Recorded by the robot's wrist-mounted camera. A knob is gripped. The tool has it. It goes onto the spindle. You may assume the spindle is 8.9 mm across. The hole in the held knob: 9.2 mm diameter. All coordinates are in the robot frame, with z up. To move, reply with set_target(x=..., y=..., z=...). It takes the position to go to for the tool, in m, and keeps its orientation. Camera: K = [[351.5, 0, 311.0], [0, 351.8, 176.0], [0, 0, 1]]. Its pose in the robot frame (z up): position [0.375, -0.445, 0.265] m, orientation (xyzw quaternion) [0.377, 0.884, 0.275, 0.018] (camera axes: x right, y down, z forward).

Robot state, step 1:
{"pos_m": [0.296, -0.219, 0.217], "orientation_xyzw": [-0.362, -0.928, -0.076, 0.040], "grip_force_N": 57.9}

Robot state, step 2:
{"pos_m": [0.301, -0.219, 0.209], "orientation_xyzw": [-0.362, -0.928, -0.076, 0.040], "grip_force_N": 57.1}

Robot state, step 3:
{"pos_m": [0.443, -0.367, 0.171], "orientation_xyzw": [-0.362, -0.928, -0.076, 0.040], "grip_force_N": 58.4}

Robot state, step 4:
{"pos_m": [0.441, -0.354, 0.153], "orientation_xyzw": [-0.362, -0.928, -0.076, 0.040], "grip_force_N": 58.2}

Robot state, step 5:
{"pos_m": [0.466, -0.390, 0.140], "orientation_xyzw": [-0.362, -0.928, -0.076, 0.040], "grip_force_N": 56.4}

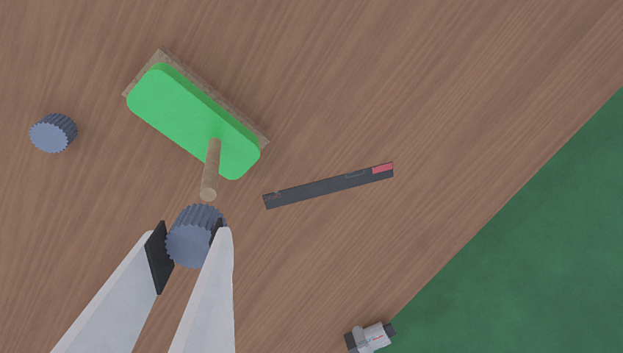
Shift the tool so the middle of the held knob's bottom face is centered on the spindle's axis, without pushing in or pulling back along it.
set_target(x=0.467, y=-0.389, z=0.140)
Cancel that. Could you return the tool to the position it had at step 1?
set_target(x=0.296, y=-0.219, z=0.217)
